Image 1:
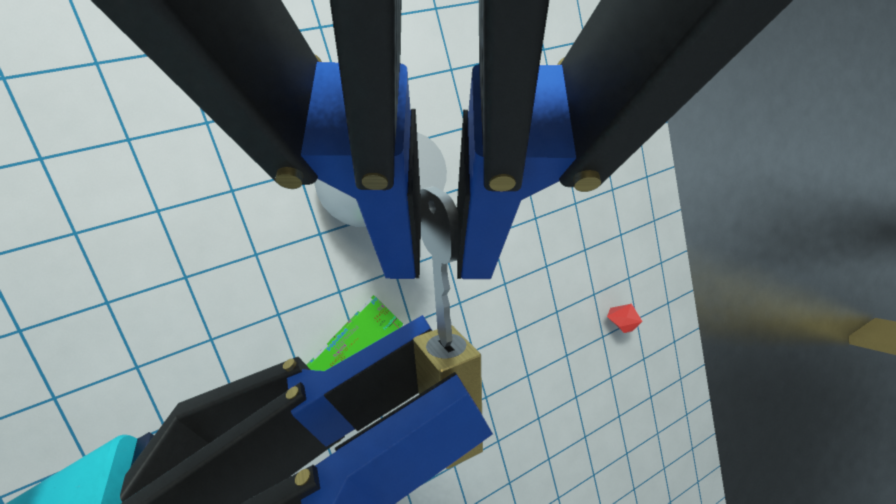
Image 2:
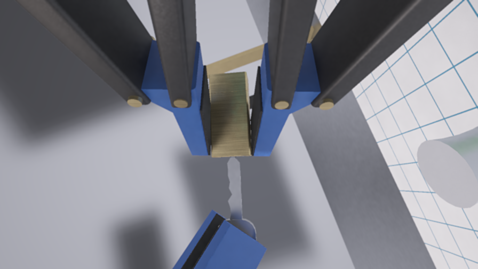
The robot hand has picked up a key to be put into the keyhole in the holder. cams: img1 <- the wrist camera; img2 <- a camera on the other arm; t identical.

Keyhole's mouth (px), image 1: (446, 345)
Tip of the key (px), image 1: (445, 344)
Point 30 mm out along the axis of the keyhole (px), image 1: (441, 261)
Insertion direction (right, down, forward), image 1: [0.05, 0.90, 0.44]
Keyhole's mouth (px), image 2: (232, 156)
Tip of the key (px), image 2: (232, 157)
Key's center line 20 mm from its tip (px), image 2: (234, 196)
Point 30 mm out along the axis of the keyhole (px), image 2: (235, 215)
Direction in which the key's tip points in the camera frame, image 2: [-0.05, -0.99, 0.10]
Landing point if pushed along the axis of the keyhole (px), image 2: (232, 156)
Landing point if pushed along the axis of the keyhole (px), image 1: (445, 345)

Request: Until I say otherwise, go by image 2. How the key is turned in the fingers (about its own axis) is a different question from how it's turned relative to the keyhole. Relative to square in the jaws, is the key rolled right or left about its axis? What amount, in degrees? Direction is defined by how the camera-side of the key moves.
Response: 28° left
